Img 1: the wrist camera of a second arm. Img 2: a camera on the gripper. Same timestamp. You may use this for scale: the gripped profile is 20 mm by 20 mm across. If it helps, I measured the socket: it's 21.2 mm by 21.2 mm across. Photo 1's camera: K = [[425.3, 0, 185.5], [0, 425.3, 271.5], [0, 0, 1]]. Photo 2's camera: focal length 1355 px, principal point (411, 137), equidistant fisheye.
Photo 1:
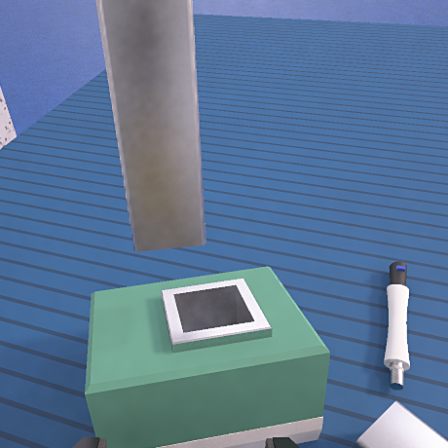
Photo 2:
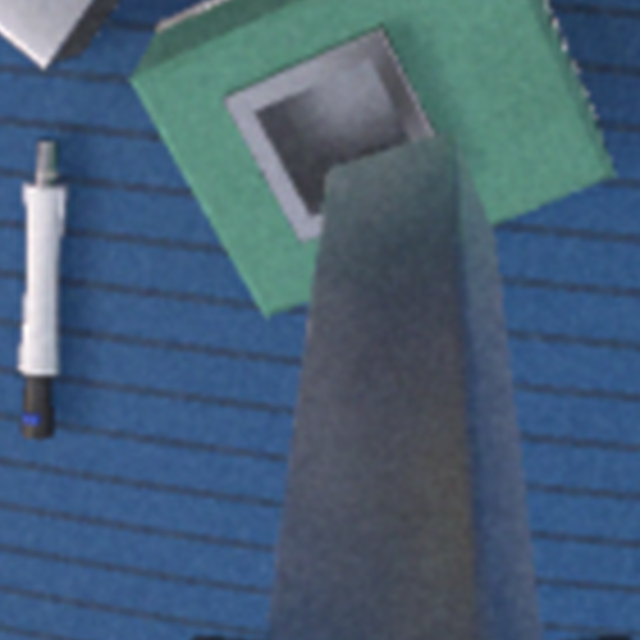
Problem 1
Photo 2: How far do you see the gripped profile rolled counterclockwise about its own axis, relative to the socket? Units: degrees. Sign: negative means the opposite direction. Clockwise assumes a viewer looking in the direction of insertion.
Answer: -5
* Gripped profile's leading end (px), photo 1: (168, 233)
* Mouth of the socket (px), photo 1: (211, 307)
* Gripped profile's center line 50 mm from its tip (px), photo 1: (148, 38)
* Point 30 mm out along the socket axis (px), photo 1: (206, 217)
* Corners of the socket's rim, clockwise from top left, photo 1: (173, 294), (236, 284), (255, 321), (183, 332)
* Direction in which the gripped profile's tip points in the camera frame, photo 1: [0.07, 0.87, 0.49]
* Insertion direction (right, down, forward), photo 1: [0.07, 0.87, 0.49]
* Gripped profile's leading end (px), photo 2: (411, 208)
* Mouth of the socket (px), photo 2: (339, 141)
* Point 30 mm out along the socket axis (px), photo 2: (329, 221)
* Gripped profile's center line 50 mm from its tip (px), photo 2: (411, 394)
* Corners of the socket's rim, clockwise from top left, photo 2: (253, 111), (370, 59), (425, 170), (310, 218)
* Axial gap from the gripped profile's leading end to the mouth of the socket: 24.2 mm
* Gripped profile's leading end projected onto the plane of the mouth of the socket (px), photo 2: (411, 145)
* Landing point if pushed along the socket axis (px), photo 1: (175, 302)
